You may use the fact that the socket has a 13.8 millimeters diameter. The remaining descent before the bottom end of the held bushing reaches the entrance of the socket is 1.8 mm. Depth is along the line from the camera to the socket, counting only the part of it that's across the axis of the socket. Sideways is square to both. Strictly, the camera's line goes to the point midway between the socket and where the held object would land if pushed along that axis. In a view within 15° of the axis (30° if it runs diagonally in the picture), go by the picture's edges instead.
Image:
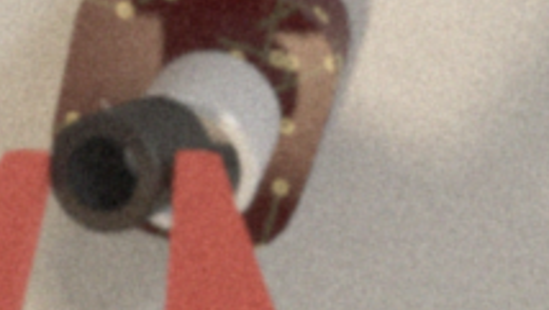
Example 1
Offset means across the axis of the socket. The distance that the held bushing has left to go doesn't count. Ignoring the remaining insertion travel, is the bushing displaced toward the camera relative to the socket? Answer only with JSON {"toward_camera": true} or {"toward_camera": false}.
{"toward_camera": true}
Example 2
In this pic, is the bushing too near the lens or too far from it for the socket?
Too near
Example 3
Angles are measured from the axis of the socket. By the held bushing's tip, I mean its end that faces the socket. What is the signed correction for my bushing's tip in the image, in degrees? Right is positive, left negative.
-13°
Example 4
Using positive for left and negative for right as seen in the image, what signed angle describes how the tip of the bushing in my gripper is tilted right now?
-13°
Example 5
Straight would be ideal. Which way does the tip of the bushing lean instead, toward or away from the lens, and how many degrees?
Away from the lens, 7°
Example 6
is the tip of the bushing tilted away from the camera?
yes
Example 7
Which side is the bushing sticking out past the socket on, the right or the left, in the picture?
left
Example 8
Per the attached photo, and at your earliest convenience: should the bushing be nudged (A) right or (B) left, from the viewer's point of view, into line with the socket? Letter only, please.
A
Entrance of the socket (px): (183, 167)
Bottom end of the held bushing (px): (158, 150)
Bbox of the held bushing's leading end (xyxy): [107, 95, 211, 205]
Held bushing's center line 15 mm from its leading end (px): (104, 173)
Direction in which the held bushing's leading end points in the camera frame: [0.33, -0.20, 0.92]
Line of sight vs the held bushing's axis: 24°
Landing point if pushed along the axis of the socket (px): (162, 144)
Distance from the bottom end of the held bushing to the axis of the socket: 4 mm
